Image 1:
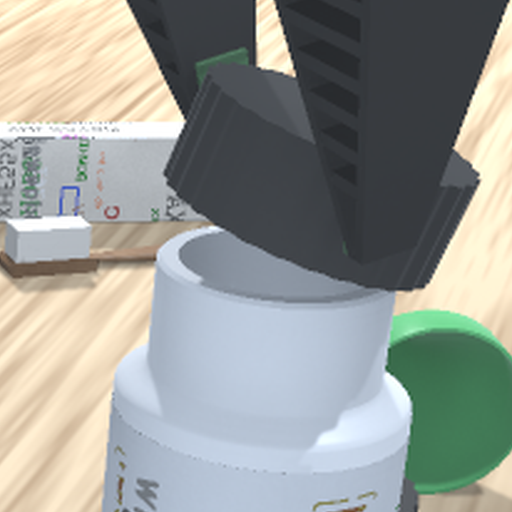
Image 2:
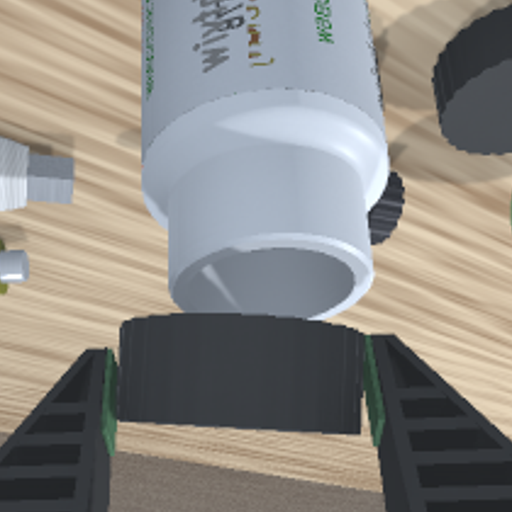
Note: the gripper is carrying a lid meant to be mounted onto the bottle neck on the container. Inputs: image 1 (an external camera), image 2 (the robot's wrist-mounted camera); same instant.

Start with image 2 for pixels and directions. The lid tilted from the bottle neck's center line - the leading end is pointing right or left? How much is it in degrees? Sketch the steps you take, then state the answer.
Leading end at (240, 332)
10 mm back along its center line: (237, 392)
If it were straight, that would be at (243, 388)
The difference has a component of 6.6 px left
At about 6.2 px/mm, that's 6.6 / 6.2 = 1.1 mm
Its rear end leans asin(1.1 / 10) = 6° that way, so its leading end points right
Answer: 6° right

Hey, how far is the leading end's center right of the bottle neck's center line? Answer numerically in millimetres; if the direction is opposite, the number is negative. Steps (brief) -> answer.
Leading end at (240, 332), bottle neck at (270, 290)
Gap along the axis ≈ 7.7 mm
Pushed straight on, it lands at (238, 290)
Its miss has a component of 31.2 px left
Scale that way ≈ 5.98 px/mm
Offset = 31.2 / 5.98 = 5.2 mm
Answer: -5.2

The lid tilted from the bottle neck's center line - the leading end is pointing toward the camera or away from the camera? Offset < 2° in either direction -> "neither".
toward
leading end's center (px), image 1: (295, 223)
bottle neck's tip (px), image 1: (276, 261)
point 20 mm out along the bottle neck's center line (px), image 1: (291, 129)
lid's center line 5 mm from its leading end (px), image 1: (310, 192)
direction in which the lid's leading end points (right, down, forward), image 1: [-0.31, 0.87, 0.38]
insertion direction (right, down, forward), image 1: [-0.02, 0.93, 0.37]
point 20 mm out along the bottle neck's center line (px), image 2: (277, 402)
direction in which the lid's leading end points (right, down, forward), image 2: [0.06, -1.00, 0.07]
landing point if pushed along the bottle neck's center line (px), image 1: (289, 274)

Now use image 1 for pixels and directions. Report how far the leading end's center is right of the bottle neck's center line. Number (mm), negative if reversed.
2.0

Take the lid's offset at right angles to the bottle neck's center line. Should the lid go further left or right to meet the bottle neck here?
left
